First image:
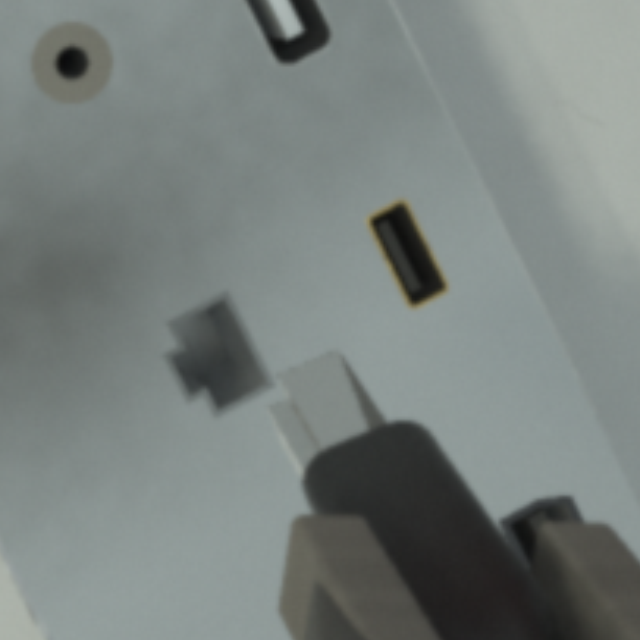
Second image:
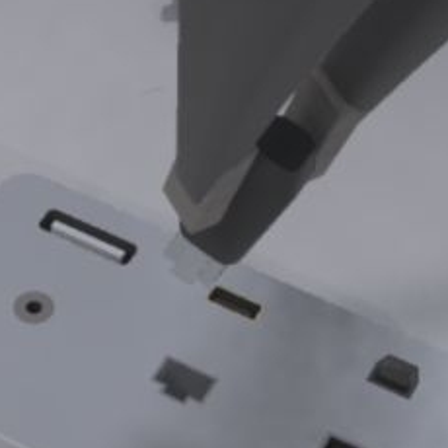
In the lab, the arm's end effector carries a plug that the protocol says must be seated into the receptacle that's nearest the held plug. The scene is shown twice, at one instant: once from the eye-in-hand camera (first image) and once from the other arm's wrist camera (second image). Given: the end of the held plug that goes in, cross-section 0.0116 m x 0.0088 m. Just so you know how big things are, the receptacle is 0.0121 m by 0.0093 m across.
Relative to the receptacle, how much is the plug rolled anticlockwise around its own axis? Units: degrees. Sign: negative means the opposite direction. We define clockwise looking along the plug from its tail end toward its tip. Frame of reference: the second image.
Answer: -2

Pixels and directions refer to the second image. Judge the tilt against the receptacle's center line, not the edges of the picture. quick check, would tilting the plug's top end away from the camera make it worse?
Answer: no

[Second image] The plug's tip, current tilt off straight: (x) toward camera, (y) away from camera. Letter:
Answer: y

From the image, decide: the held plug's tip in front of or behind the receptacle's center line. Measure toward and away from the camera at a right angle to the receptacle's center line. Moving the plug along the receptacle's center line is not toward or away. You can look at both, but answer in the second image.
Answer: Behind

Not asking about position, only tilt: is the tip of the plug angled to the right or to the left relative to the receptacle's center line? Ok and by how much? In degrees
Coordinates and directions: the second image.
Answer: 13° left
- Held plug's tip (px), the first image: (323, 404)
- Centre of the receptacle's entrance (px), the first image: (221, 354)
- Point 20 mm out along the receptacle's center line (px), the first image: (274, 390)
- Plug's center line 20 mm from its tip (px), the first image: (395, 518)
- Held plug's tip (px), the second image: (193, 260)
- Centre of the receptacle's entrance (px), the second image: (184, 379)
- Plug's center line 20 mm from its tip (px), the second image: (228, 215)
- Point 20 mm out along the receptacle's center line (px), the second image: (195, 327)
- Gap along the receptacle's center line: 40.2 mm
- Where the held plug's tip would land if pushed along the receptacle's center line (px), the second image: (170, 372)
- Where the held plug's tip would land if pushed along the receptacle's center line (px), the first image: (209, 329)
